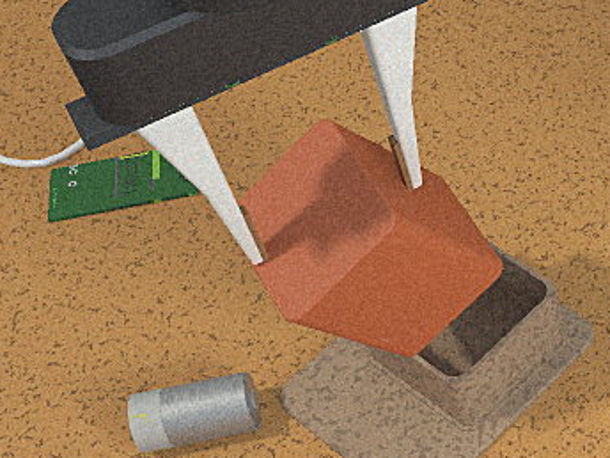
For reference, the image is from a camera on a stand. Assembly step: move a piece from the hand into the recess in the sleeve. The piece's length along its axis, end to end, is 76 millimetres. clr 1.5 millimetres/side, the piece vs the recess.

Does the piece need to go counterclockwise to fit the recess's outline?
Yes
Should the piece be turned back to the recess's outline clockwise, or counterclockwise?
counterclockwise
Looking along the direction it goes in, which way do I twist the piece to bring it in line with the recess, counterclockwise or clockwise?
Twist it 19° counterclockwise.
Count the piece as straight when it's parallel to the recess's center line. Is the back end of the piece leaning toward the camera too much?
Yes
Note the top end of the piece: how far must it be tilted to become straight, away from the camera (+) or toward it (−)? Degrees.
15°
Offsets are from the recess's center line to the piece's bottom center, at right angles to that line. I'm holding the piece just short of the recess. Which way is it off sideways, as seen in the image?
Left.
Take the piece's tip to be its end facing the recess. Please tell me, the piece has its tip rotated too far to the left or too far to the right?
Too far to the right.
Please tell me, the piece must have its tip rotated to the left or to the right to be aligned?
To the left.
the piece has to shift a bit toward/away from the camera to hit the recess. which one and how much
away, 1.9 mm
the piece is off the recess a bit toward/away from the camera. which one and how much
toward, 1.9 mm
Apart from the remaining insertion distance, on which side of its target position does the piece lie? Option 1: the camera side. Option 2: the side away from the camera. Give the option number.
1
